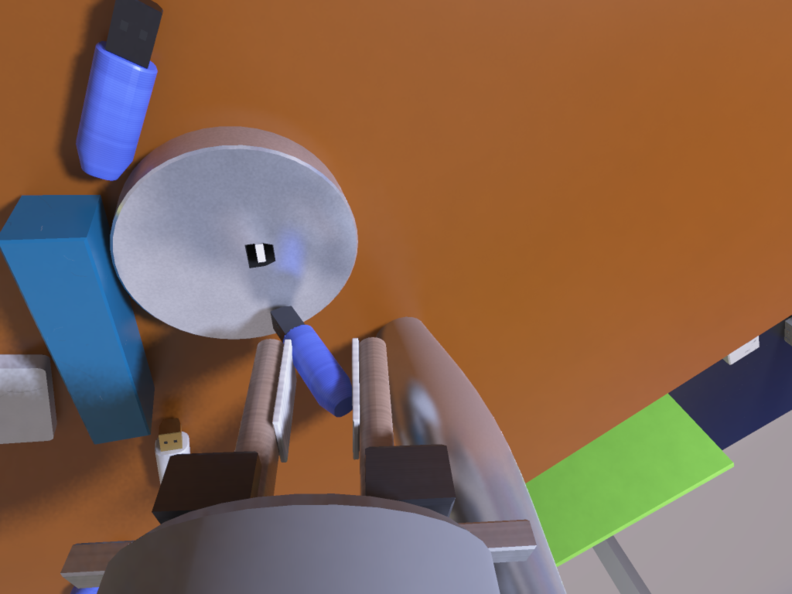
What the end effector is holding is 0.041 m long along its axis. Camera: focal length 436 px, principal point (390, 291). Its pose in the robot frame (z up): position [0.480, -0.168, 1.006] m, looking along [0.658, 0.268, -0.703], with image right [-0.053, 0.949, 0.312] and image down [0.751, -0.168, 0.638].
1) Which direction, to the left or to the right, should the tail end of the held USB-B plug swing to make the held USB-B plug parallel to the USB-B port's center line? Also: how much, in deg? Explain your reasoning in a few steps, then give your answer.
Leading end at (281, 315)
30 mm back along its center line: (325, 378)
If it were straight, that would be at (296, 387)
The difference has a component of 30.4 px to the right
At about 3.59 px/mm, that's 30.4 / 3.59 = 8.5 mm
Its tail end leans asin(8.5 / 30) = 16° that way, so its leading end points to the left
=> 16° left
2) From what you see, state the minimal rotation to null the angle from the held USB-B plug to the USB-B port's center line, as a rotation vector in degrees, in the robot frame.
[16, 0, 0]
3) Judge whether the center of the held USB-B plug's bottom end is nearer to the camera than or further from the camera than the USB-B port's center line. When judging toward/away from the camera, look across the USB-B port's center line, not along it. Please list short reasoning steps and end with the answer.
Leading end at (281, 315), USB-B port at (260, 254)
Gap along the axis ≈ 2.5 mm
Pushed straight in, it lands at (280, 310)
Its miss has a component of 58.0 px further from the camera
Scale that way ≈ 2.45 px/mm
Offset = 58.0 / 2.45 = 23.7 mm
=> Further
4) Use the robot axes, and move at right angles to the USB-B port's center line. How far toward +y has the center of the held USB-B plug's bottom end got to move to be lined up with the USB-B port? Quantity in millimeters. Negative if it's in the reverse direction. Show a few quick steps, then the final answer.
Move to the right ≈ -2.8 mm, along [-0.02, 1.00, 0.00]
Move further from the camera ≈ -23.7 mm, along [1.00, 0.02, 0.00]
y: -2.8 × 1.0 + -23.7 × 0.02 = -3.3 mm
=> -3.3
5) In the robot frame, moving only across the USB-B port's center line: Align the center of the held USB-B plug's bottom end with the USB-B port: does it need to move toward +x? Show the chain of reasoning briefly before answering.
Move to the right ≈ -2.8 mm, along [-0.02, 1.00, 0.00]
Move further from the camera ≈ -23.7 mm, along [1.00, 0.02, 0.00]
x: -2.8 × -0.02 + -23.7 × 1.0 = -23.6 mm
=> No
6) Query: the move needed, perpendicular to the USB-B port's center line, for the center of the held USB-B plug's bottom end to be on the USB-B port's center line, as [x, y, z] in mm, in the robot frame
[-23.6, -3.2, 0.0]
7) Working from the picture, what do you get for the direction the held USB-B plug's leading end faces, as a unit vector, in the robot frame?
[-0.01, -0.28, -0.96]
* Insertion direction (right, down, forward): [-0.31, -0.64, 0.70]
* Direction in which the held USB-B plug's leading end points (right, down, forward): [-0.57, -0.57, 0.59]
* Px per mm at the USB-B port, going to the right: 3.5
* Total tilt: 16°
